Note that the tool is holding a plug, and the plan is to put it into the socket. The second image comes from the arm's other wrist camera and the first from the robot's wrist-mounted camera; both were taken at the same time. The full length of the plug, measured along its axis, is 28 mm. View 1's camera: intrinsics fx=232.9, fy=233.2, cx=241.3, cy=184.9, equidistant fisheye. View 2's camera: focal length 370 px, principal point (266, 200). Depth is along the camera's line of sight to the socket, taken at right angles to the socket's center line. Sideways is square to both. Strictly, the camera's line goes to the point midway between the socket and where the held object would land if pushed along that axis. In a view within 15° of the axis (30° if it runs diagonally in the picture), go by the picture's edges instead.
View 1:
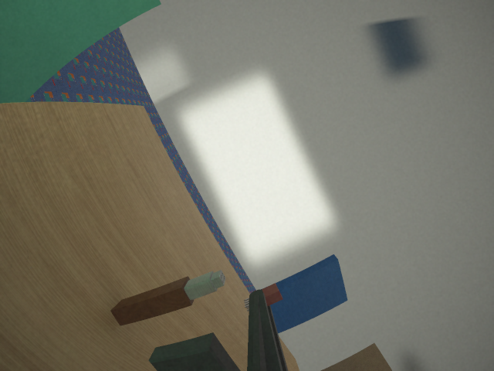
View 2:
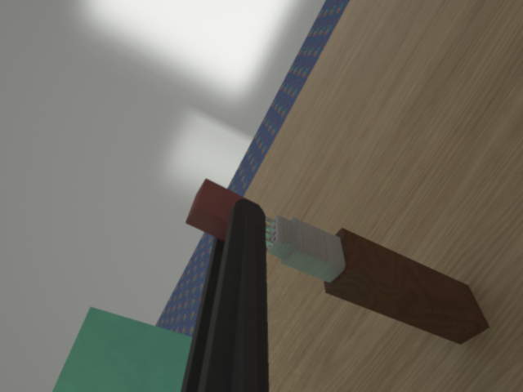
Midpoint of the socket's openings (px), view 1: (222, 277)
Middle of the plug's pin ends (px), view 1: (245, 305)
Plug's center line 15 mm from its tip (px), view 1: (263, 297)
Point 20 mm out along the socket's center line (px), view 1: (244, 268)
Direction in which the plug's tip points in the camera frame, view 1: [-0.91, 0.42, -0.05]
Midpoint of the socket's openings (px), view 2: (272, 233)
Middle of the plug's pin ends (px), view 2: (270, 236)
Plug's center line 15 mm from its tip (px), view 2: (231, 216)
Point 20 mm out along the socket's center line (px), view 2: (230, 215)
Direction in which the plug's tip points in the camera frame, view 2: [0.86, 0.44, 0.25]
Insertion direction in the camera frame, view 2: [0.87, 0.39, 0.30]
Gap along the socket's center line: 12.0 mm
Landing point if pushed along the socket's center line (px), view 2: (301, 248)
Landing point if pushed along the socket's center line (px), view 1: (231, 311)

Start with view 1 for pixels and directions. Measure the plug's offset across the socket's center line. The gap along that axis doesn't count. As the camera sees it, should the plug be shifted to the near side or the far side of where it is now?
the far side

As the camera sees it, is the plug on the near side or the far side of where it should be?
the near side

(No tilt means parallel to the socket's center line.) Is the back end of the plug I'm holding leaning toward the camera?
No.

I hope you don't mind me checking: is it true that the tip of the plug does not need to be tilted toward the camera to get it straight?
Yes

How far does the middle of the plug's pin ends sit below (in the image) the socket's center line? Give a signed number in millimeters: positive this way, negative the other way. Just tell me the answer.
28.4

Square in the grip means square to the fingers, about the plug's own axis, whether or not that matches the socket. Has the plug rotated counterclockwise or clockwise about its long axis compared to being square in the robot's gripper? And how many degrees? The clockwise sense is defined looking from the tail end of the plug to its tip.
0 degrees
